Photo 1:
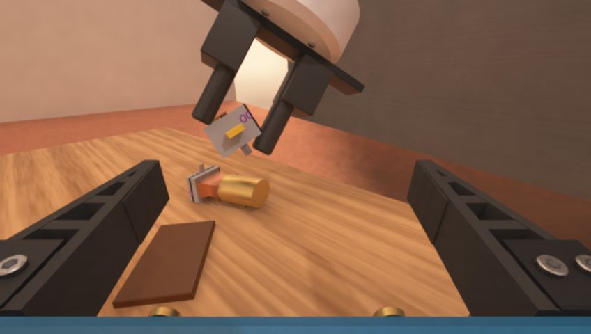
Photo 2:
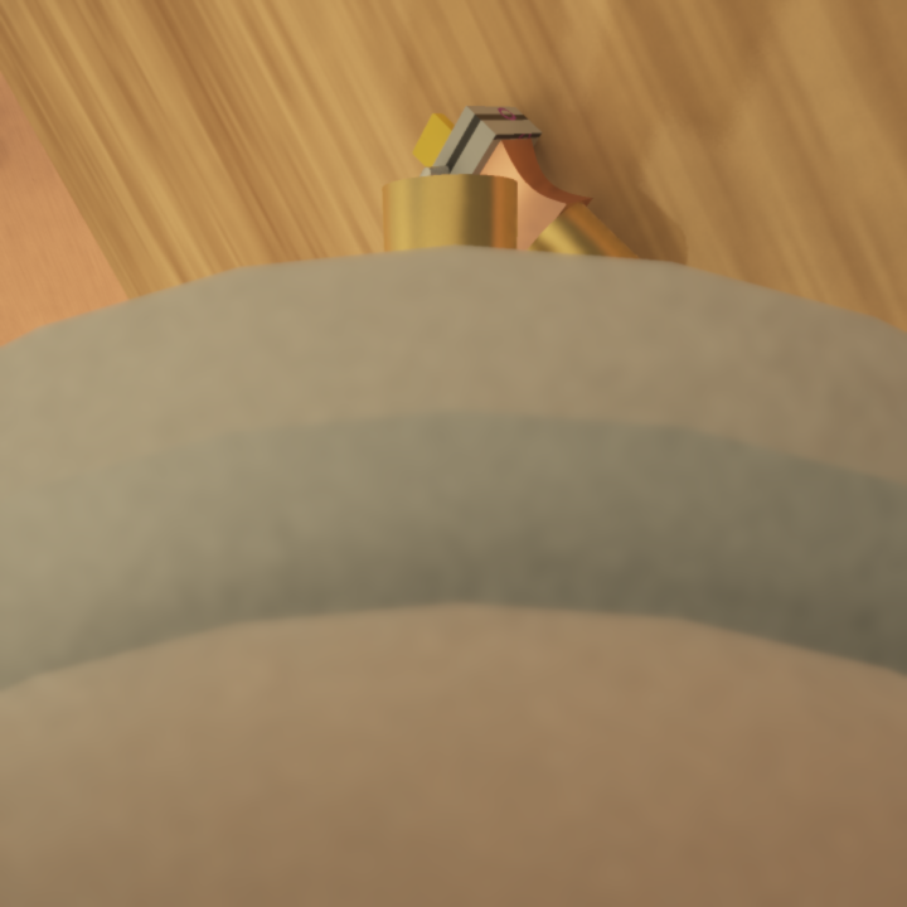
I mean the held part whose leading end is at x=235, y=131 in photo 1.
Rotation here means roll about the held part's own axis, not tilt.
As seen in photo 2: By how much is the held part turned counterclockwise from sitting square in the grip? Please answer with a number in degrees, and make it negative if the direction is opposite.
30
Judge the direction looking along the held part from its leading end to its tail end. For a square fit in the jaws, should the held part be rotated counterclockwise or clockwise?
Counterclockwise
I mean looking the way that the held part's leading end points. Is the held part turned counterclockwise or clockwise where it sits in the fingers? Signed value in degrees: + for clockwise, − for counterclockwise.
-30
